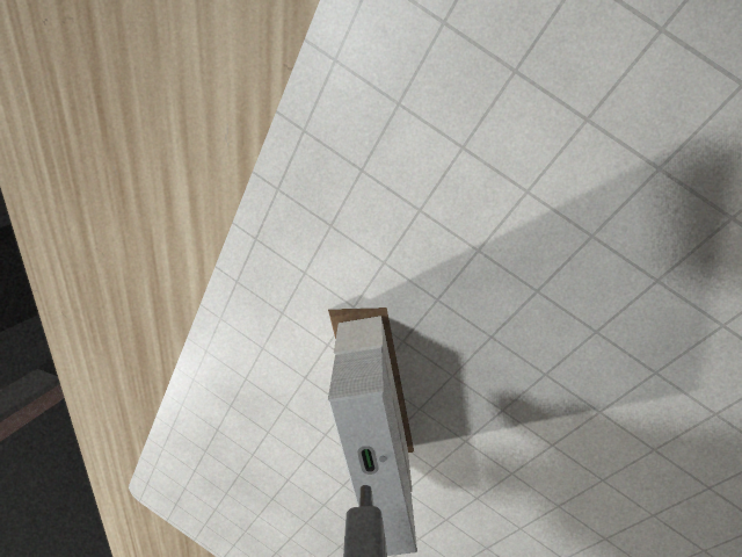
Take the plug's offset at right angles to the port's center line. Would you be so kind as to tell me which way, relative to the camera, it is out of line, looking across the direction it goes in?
Toward the camera
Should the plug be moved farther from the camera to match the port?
Yes
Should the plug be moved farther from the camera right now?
Yes
